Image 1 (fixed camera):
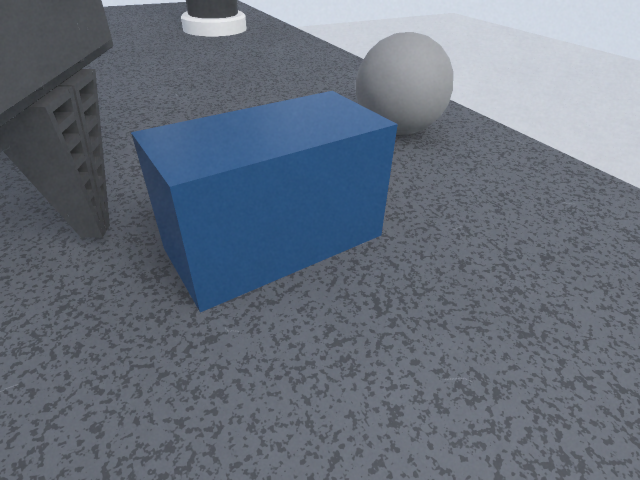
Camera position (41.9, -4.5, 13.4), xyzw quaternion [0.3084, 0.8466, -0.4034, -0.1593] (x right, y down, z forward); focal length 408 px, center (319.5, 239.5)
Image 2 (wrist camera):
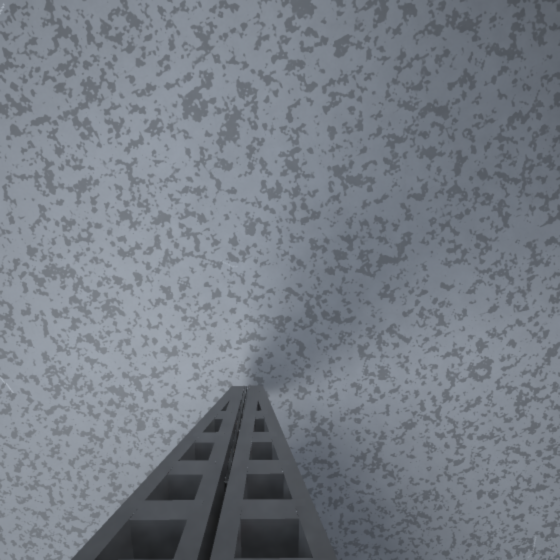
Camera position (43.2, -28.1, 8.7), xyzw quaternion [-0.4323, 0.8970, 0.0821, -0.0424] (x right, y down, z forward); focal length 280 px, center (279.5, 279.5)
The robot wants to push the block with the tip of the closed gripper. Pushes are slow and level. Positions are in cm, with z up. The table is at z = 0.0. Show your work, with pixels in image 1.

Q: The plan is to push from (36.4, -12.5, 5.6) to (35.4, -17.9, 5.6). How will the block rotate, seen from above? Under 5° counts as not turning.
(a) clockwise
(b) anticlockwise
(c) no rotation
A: Center of mass: (272, 190)
Path: (277, 241) to (217, 164)
Looking along the push, its line passes 2.7 cm left of the center of mass.
Pushing on the left turns it clockwise.
Answer: a
